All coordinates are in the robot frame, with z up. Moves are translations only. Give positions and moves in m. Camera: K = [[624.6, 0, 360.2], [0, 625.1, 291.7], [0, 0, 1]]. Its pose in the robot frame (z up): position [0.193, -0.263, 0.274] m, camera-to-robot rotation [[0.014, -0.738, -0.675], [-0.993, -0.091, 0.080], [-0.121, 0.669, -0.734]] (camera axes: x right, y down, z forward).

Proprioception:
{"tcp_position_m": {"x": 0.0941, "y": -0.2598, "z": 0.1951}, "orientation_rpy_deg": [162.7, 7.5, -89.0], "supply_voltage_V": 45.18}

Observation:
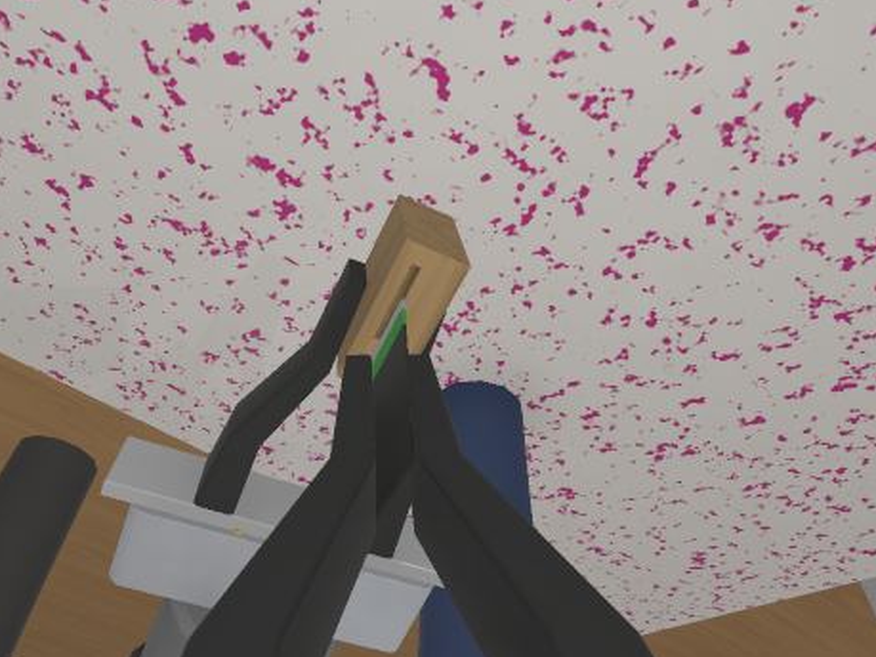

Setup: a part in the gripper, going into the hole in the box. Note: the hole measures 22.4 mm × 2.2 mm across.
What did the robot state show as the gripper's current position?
{"x": 0.0941, "y": -0.2598, "z": 0.1951}
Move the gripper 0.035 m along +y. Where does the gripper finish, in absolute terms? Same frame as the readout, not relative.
{"x": 0.0941, "y": -0.2248, "z": 0.1951}
